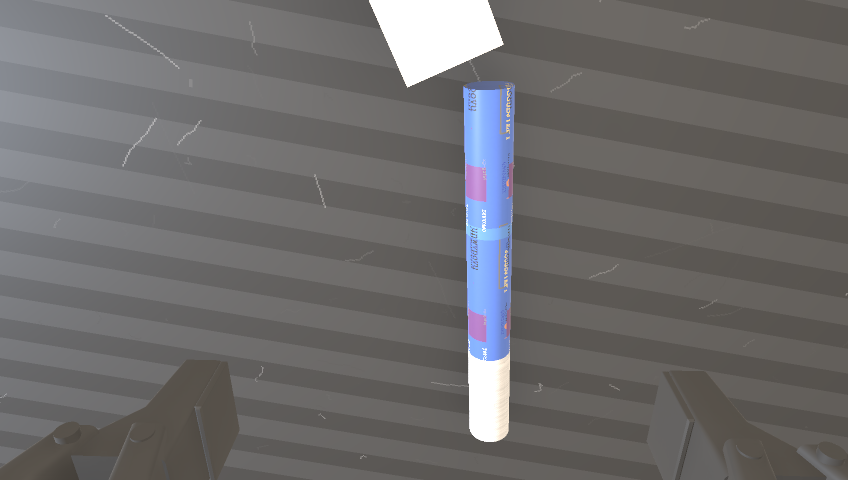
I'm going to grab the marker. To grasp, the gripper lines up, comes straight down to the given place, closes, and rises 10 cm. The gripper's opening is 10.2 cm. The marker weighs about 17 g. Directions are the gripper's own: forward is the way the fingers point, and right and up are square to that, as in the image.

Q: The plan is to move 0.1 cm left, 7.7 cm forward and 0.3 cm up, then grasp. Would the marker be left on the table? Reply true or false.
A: false

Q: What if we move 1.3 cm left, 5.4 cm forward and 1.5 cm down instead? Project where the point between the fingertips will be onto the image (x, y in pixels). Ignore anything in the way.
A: [403, 328]

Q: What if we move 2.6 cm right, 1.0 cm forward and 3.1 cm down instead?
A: [531, 465]
